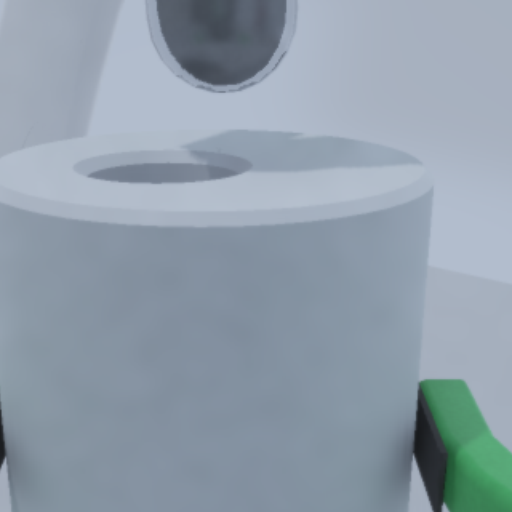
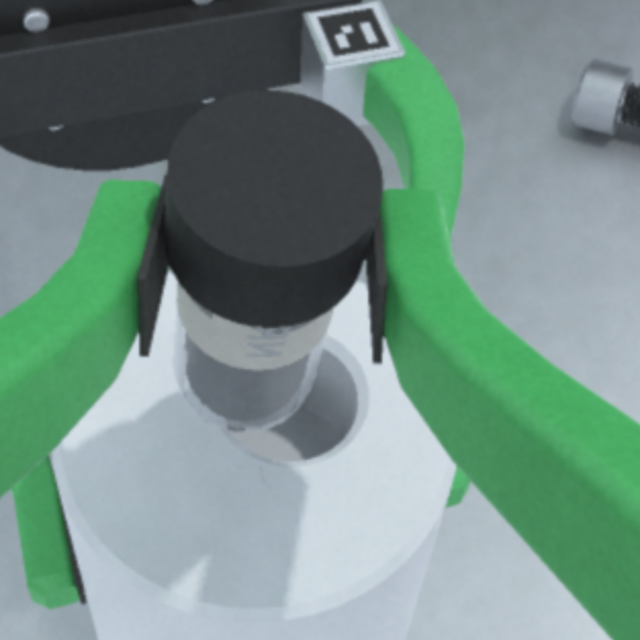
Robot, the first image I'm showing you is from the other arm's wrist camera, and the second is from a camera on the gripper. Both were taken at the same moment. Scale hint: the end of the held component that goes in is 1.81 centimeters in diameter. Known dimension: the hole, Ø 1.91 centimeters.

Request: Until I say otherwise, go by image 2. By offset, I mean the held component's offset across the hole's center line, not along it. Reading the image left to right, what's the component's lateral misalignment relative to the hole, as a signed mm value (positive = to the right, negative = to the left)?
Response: -7 mm
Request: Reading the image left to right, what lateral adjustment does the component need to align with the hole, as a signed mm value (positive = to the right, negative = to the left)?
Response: +7 mm
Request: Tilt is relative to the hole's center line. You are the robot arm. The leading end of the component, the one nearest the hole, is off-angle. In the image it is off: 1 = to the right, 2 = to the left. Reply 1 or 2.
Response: 2
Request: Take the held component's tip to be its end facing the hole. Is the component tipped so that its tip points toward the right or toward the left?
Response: Its tip points toward the left.
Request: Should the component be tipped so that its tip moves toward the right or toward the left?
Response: Its tip should move toward the right.
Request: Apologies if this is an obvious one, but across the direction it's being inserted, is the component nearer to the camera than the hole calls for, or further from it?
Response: nearer
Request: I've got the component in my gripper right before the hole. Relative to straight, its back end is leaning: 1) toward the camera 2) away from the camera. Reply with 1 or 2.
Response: 1
